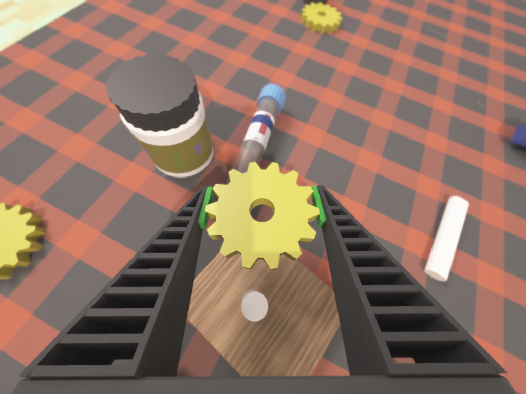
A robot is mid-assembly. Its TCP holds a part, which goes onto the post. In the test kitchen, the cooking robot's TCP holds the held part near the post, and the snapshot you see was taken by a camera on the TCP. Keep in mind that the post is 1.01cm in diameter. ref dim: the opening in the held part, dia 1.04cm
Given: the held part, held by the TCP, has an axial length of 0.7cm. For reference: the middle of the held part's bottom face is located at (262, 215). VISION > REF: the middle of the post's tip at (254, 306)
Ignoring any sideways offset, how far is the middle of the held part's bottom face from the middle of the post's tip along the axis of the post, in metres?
Can't tell exactly from nearly end-on: probably 0.000 to 0.009 m. A side view would settle it.
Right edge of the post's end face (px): (267, 306)
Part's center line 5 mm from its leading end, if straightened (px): (263, 211)
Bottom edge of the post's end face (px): (254, 321)
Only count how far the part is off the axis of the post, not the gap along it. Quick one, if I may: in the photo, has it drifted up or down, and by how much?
Up, 35 mm
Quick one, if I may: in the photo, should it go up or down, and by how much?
Down, 35 mm
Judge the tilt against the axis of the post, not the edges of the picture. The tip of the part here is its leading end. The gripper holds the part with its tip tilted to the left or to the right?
The tip is tilted to the right.
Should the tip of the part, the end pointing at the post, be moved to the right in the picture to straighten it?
No
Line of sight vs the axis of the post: 5 deg
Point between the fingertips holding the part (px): (262, 189)
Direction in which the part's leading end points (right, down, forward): [0.01, 0.39, 0.92]
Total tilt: 5 deg
